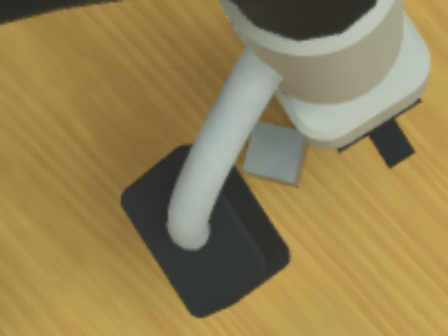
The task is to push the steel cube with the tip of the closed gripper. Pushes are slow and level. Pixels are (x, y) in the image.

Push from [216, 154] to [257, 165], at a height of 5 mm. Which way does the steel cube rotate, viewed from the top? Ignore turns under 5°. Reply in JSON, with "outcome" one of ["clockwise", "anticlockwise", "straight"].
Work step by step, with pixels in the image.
In the image, it goes mostly right.
The center of mass is at [277, 155].
The push's line passes below the center of mass.
Pushing right, below the center of mass, turns it counterclockwise.
Answer: {"outcome": "anticlockwise"}
